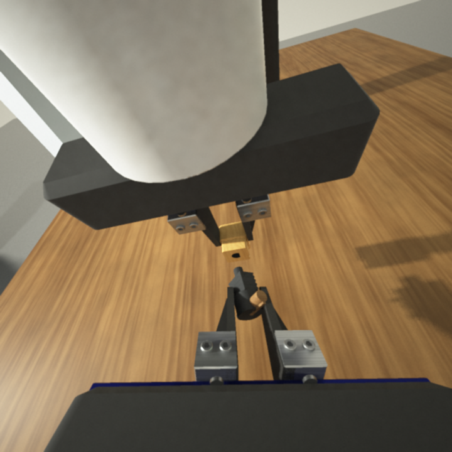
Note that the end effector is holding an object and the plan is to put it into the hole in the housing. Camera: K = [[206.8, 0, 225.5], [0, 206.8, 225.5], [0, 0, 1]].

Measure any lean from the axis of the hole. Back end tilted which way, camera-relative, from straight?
Toward the camera.
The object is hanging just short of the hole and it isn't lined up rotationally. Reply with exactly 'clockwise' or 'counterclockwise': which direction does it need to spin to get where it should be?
counterclockwise
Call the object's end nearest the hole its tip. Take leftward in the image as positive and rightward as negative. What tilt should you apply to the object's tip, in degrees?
-9°
